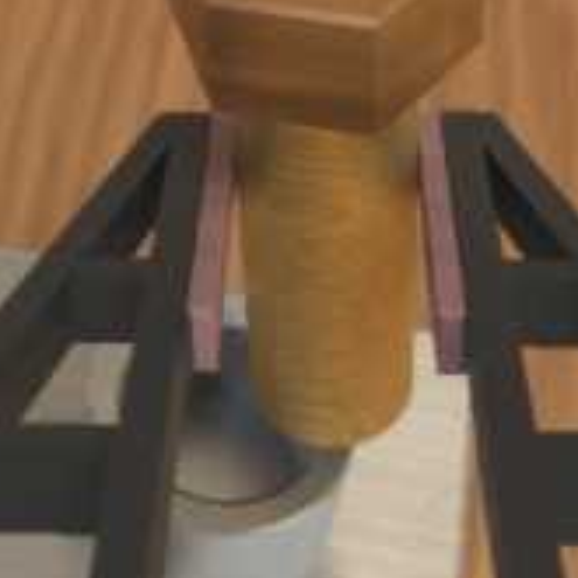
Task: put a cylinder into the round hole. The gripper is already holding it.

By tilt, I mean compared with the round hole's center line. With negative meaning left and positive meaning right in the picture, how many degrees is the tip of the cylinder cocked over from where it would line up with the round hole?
9°
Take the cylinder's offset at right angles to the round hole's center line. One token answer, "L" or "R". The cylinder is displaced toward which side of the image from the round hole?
R
